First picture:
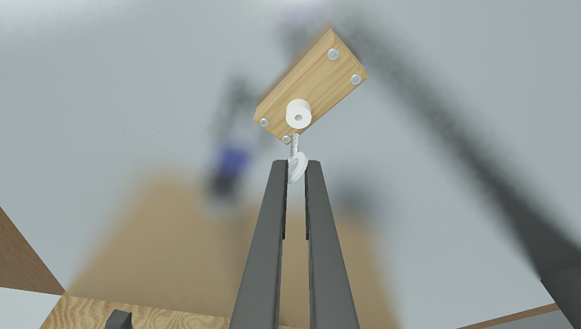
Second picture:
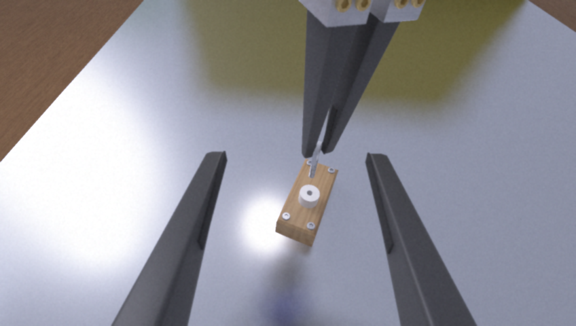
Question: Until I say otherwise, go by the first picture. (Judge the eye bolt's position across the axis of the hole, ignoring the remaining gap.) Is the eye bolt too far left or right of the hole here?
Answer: left
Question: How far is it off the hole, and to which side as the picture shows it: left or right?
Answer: 1.5 mm to the left
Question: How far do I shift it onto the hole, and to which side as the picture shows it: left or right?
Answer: 1.5 mm to the right
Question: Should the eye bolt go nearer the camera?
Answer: No
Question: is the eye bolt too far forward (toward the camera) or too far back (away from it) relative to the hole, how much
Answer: too far forward, 1.1 mm
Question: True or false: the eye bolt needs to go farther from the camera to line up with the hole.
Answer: True
